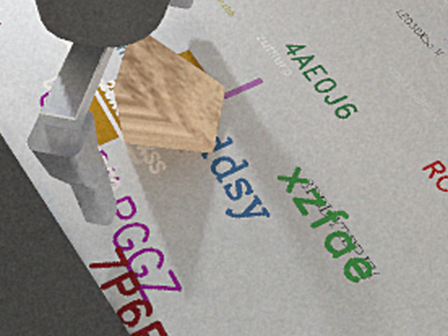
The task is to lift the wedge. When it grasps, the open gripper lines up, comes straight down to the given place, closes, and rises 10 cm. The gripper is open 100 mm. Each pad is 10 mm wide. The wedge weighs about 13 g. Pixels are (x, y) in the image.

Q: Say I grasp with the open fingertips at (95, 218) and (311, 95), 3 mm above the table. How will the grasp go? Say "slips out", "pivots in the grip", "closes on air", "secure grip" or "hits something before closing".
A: slips out
